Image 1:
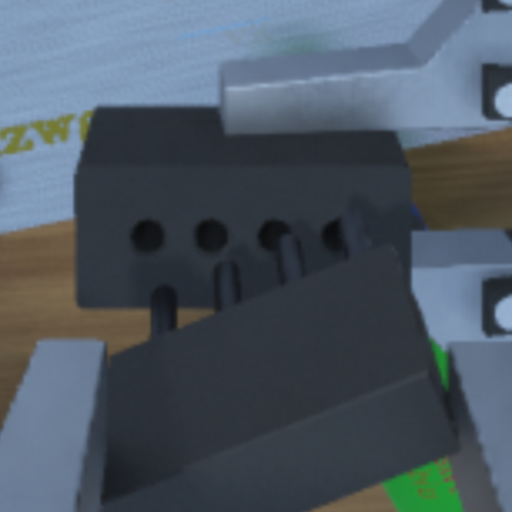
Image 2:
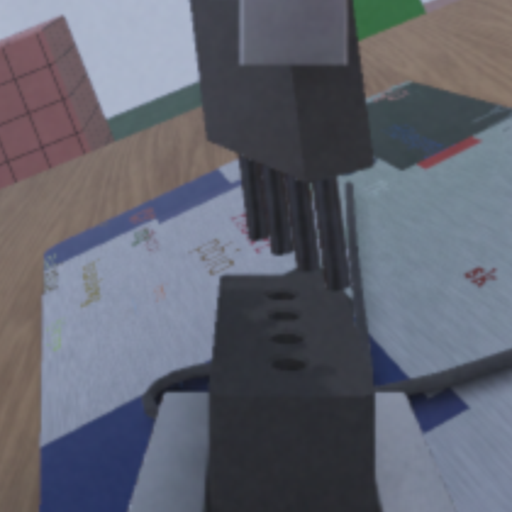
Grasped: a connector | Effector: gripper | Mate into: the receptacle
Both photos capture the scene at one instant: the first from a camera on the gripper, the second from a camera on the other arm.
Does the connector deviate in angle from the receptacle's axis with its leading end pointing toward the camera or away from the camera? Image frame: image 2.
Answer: Away
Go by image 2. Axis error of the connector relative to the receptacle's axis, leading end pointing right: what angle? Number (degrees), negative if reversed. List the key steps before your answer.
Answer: Leading end at [295, 259]
20 mm back along its center line: [275, 105]
If it were straight, that would be at [294, 103]
The difference has a component of 18.8 px left
At about 7.61 px/mm, that's 18.8 / 7.61 = 2.5 mm
Its tail end leans asin(2.5 / 20) = 7° that way, so its leading end points right
=> 7
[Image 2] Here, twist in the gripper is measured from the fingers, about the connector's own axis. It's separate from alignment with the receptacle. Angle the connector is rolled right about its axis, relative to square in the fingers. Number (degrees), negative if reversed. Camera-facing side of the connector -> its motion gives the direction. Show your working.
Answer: Across its leading end, its midline runs from [284, 262] to [306, 256]
Square in the fingers, that would run from [282, 260] to [307, 257]
So it's rolled about 22° right
=> 22
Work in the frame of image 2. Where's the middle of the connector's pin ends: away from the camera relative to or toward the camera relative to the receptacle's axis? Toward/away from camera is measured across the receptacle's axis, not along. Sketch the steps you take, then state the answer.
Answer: Image 2: leading end at [295, 259], receptacle at [285, 324]
Image 1: leading end at [257, 259], receptacle at [243, 238]
Let g be the gap along the axis, d the offset away from image 2's camera, and s the offset to the right in image 2
s ≈ 1.4 mm
In image 2 it looks 7.8 mm out along the axis: 0.94 g + 0.33 d = 7.8
In image 1 it looks 1.6 mm across the axis (right is positive): -1.0 d + 0.07 s = 1.6
Solving: g = 8.8 mm, d = -1.5 mm
=> Toward
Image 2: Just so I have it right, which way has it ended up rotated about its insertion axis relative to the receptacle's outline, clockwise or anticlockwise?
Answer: Anticlockwise
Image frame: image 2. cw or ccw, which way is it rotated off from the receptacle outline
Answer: ccw
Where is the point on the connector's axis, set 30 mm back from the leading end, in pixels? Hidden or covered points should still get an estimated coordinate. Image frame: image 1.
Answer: [277, 439]
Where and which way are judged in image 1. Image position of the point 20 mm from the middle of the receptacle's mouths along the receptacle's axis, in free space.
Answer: [245, 317]
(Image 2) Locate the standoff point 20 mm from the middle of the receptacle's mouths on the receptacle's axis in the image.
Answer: [284, 168]
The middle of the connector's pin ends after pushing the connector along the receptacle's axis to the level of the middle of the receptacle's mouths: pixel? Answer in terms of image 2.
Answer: [295, 328]
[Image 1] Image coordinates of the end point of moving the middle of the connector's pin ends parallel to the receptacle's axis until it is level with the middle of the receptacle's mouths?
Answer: [255, 227]
